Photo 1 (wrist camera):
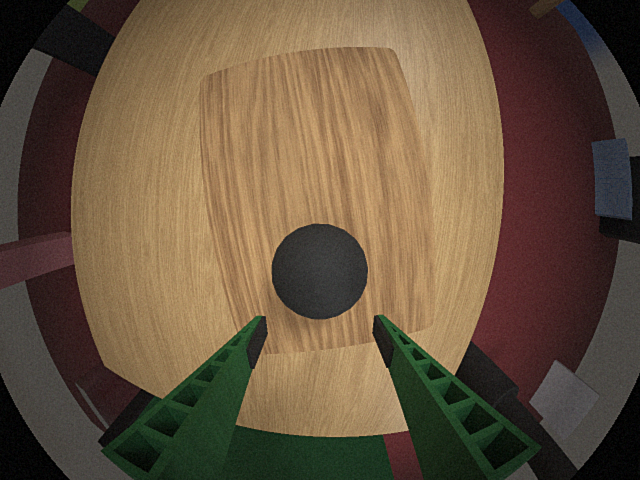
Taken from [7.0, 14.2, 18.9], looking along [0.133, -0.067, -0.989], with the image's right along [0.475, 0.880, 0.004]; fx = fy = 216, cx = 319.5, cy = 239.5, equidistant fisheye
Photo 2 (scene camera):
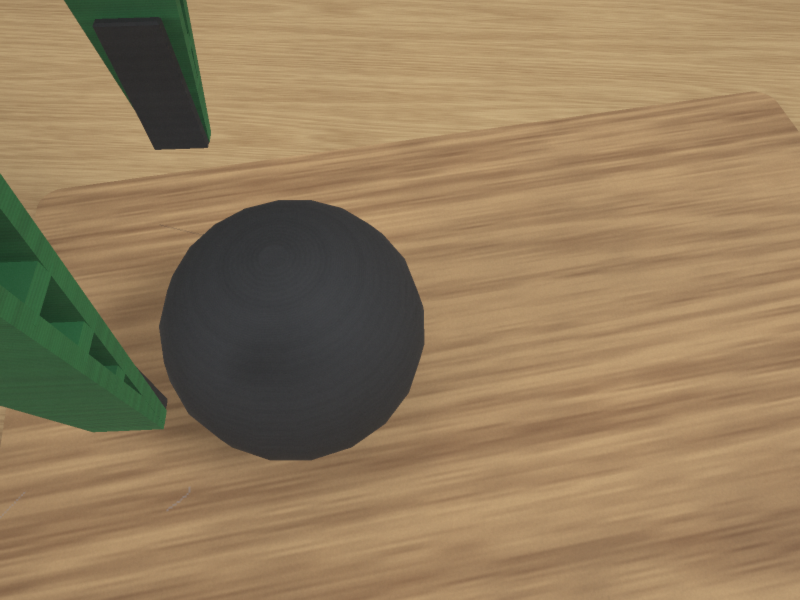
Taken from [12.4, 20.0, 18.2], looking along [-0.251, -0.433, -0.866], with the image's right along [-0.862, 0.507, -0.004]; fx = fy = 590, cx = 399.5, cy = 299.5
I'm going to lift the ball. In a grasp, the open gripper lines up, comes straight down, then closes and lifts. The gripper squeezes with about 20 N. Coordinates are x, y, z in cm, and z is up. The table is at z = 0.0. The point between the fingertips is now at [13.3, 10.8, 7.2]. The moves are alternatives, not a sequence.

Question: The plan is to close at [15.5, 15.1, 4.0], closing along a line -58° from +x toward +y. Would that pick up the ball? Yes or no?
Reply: No

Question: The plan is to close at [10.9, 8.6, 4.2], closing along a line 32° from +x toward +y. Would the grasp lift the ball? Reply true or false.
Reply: false
